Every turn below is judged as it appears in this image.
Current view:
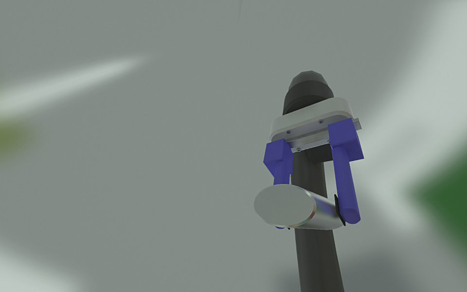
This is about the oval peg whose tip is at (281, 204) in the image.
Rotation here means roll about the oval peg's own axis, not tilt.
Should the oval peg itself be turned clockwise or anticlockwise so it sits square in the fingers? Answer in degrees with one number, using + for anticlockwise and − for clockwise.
9.2

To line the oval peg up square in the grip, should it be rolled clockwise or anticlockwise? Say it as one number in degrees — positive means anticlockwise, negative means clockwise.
9.2
